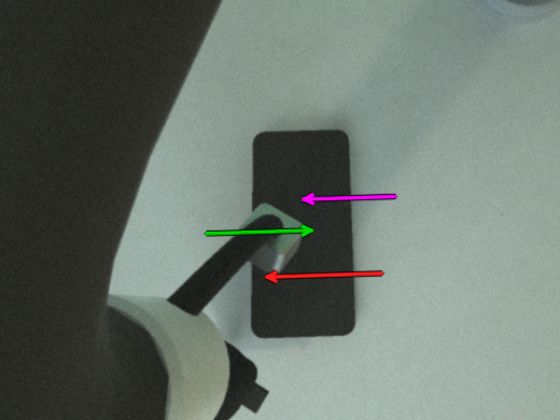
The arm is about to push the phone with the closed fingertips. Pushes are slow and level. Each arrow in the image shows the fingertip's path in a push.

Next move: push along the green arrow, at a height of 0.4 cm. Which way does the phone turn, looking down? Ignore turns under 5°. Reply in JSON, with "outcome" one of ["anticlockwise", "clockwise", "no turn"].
{"outcome": "no turn"}
